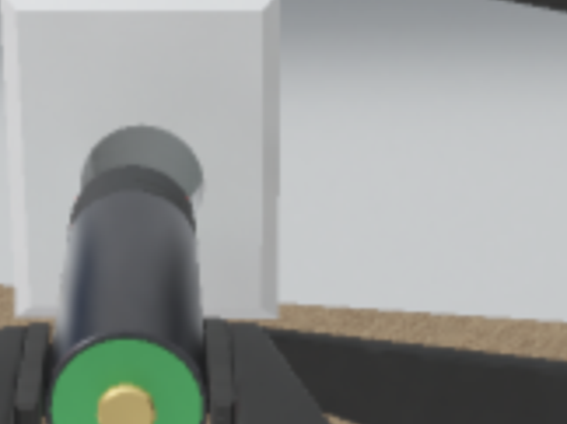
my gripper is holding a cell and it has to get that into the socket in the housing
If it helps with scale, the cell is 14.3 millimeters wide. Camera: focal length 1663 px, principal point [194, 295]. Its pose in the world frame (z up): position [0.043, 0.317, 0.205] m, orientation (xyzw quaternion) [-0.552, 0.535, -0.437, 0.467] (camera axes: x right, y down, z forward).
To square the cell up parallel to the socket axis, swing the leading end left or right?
Right

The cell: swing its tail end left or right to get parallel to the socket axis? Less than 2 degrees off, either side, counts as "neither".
Left

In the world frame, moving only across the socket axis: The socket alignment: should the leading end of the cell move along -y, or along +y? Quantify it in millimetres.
0 mm

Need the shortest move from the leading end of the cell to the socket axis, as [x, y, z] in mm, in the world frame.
[-0.2, -0.4, 1.3]

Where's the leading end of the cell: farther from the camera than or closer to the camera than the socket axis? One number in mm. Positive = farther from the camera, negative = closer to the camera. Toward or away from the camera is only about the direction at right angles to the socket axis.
1

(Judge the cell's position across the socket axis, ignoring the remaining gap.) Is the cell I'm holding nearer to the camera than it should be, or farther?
It's farther than it should be.

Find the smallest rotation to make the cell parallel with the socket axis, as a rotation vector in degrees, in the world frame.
[1, 0, -4]

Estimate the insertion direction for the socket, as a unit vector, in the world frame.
[0.98, 0.00, 0.17]

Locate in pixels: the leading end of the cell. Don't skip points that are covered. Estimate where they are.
[132, 224]

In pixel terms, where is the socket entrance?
[142, 185]

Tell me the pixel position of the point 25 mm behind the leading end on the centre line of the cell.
[130, 303]

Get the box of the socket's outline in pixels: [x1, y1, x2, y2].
[81, 125, 203, 243]

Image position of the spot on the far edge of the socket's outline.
[128, 242]

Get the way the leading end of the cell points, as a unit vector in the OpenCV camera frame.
[-0.02, -0.36, 0.93]

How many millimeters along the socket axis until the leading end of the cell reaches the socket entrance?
11 mm

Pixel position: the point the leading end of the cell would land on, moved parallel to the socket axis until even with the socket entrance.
[139, 196]

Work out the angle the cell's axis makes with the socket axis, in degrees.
3.8
